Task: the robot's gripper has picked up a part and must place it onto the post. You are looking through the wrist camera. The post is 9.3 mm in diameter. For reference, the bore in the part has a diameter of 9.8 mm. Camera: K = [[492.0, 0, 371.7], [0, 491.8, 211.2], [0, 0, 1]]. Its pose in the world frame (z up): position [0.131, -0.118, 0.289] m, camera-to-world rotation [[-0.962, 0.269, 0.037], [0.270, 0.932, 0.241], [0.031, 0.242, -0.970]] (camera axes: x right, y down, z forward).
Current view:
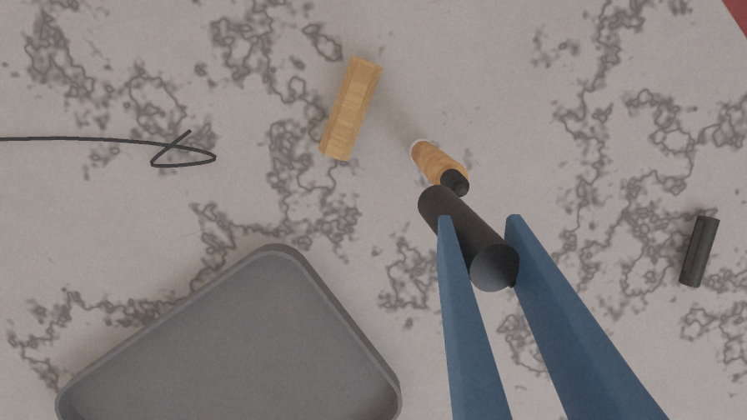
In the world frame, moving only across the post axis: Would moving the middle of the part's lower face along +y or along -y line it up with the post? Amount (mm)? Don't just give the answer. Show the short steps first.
Move right ≈ 14.2 mm, along [-0.96, 0.27, 0.00]
Move down in the image ≈ 2.4 mm, along [0.27, 0.96, 0.00]
y: 14.2 × 0.27 + 2.4 × 0.96 = 6.1 mm
So: +y, 6.1 mm

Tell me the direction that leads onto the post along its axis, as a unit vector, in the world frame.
[0.00, 0.00, -1.00]

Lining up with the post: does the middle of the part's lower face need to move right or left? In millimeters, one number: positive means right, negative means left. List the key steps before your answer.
Leading end at (436, 202), post at (463, 191)
Gap along the axis ≈ 27.6 mm
Pushed straight on, it lands at (424, 185)
Its miss has a component of 39.8 px left
Scale that way ≈ 2.8 px/mm
Offset = 39.8 / 2.8 = 14.2 mm
So: 14.2

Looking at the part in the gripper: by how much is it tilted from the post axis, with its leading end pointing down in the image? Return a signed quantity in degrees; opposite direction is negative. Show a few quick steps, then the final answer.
Leading end at (436, 202)
30 mm back along its center line: (473, 243)
If it were straight, that would be at (455, 230)
The difference has a component of 13.7 px down in the image
At about 3.95 px/mm, that's 13.7 / 3.95 = 3.5 mm
Its tail end leans asin(3.5 / 30) = 7° that way, so its leading end points up in the image
So: -7

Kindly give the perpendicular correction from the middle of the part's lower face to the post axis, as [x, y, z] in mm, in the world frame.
[-13.1, 6.1, 0.0]

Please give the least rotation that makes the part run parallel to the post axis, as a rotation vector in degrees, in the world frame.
[9, 6, 0]

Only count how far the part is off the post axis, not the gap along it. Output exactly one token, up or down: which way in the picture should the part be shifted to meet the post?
down

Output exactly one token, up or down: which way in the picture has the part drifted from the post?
up

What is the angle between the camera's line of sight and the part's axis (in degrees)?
27°

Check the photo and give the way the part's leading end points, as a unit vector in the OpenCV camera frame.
[-0.18, -0.35, 0.92]
